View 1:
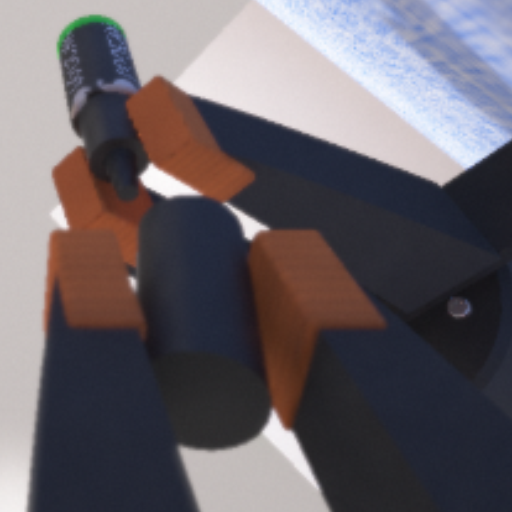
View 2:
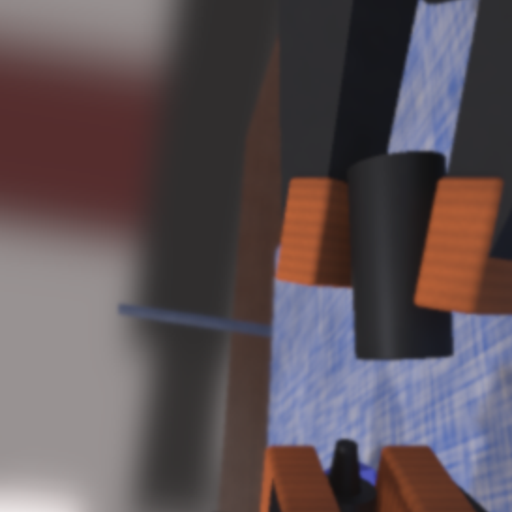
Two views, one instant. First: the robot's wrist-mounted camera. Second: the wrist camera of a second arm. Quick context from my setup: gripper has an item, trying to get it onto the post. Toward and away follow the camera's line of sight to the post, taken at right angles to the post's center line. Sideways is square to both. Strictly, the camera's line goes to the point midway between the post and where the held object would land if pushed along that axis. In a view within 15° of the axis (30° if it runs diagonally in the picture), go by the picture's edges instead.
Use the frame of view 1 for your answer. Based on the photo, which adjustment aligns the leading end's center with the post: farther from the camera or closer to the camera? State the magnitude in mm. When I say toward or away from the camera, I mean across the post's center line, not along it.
Farther, 4.1 mm
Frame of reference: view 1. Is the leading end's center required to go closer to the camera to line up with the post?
No
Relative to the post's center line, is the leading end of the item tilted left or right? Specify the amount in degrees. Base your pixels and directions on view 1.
Right, 9°
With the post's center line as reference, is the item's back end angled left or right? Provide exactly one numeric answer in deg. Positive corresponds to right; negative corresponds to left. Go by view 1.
-9
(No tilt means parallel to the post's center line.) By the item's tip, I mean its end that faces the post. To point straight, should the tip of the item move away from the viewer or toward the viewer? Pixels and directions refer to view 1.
toward
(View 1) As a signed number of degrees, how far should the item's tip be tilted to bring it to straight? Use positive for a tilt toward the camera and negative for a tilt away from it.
+12°
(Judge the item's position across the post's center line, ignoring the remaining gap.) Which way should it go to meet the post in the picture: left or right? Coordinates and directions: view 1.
Left
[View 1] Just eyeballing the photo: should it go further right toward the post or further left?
It should go further left.
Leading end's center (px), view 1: (190, 236)
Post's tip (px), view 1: (128, 193)
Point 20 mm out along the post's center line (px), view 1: (147, 272)
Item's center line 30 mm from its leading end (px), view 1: (197, 367)
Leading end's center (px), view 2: (403, 357)
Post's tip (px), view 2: (346, 443)
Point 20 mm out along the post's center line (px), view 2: (352, 346)
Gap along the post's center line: 17.8 mm
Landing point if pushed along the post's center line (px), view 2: (395, 444)
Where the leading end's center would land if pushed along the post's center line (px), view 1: (167, 167)
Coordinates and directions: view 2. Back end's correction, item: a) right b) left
a
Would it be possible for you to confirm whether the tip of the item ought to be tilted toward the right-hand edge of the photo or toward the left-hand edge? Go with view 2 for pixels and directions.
It ought to be tilted toward the left-hand edge.
